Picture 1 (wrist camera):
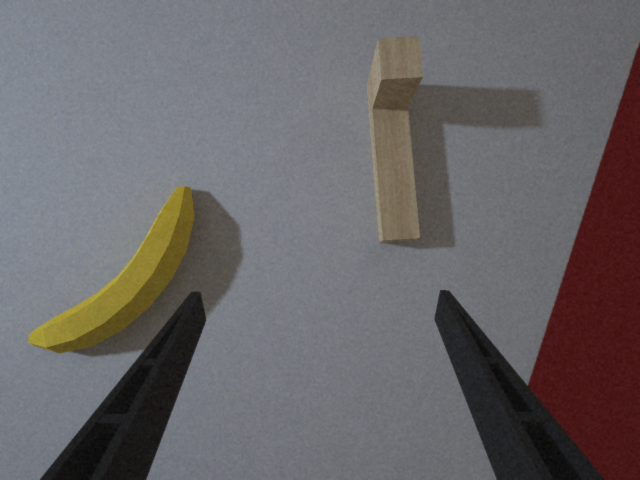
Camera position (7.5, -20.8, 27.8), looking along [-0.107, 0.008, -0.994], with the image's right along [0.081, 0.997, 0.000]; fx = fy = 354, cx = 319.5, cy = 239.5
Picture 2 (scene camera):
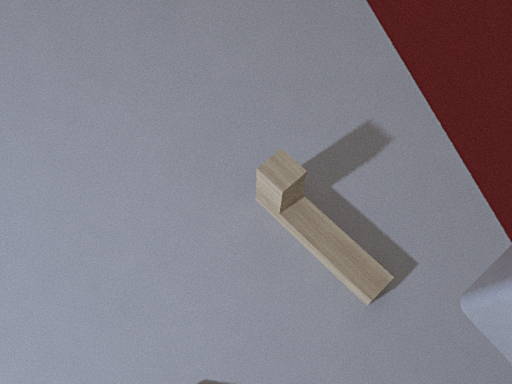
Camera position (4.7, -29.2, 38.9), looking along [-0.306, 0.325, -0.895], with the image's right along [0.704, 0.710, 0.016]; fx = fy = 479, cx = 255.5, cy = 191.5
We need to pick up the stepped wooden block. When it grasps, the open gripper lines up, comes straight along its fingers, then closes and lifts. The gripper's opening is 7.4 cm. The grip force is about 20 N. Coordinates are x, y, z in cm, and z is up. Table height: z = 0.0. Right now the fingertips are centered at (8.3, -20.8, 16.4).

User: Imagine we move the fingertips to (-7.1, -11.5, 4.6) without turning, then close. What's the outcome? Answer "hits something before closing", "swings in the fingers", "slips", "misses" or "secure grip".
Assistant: hits something before closing

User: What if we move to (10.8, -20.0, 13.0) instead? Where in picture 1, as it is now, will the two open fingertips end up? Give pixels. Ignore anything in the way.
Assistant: (253, 358) and (435, 357)

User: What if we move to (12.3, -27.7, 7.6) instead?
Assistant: (133, 376) and (268, 375)
